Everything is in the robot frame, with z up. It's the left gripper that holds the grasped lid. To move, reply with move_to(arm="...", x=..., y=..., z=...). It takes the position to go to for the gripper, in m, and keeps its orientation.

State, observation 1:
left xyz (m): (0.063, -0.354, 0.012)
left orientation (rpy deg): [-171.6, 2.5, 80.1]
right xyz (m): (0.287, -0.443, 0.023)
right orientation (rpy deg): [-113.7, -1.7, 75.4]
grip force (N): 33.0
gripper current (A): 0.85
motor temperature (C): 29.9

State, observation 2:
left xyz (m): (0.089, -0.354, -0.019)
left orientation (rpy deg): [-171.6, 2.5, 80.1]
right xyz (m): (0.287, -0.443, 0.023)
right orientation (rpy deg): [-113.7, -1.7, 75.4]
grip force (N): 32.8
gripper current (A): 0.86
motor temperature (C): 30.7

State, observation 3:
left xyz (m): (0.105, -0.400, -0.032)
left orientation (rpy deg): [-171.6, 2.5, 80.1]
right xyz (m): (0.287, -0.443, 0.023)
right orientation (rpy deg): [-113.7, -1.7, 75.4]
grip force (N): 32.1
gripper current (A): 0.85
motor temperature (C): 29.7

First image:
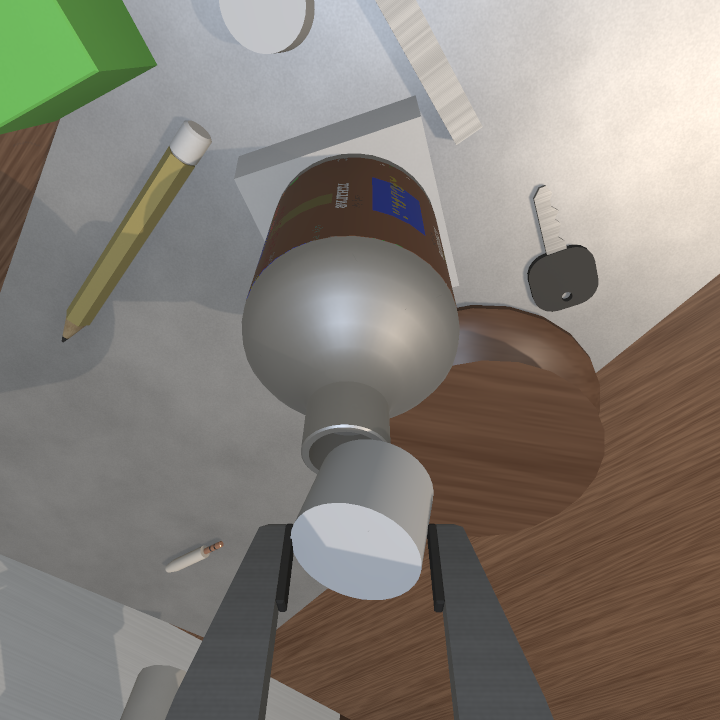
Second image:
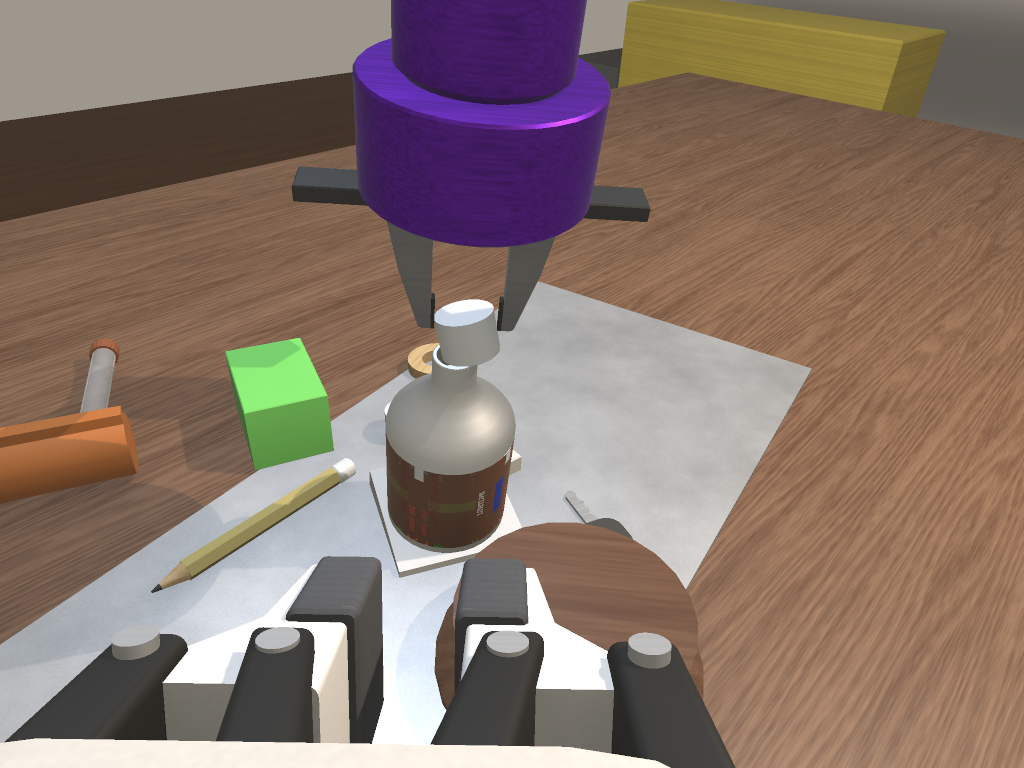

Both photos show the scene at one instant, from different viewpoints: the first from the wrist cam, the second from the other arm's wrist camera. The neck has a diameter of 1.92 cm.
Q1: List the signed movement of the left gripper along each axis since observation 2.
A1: (0.016, -0.046, -0.013)
